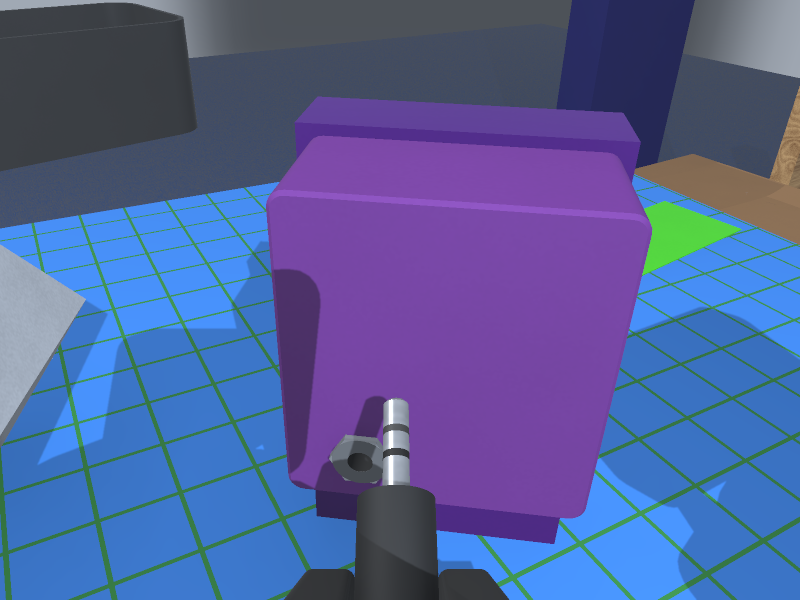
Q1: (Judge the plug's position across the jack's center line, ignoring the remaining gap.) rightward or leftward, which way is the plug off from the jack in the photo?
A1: rightward
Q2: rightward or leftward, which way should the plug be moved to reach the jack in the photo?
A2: leftward
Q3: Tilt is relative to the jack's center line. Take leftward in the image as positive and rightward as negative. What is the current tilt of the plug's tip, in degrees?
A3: 10°
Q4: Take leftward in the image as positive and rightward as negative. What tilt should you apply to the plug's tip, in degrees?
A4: -10°
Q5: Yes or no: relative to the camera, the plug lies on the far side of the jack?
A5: No
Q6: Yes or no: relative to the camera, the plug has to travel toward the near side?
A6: No
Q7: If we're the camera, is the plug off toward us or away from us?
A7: toward us
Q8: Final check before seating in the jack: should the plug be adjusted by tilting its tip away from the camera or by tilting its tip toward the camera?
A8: It should be adjusted by tilting its tip 21° away from the camera.
